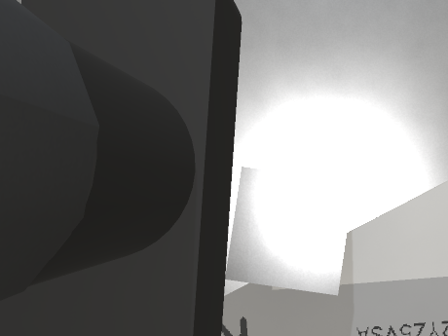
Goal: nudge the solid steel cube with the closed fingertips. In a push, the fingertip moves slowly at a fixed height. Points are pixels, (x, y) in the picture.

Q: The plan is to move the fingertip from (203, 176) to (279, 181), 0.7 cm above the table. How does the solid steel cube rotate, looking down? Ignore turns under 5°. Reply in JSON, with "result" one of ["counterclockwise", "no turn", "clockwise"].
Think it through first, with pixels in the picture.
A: In the picture, it goes mostly right.
The center of mass is at (293, 227).
The push's line passes above the center of mass.
Pushing right, above the center of mass, turns it clockwise.
Answer: {"result": "clockwise"}
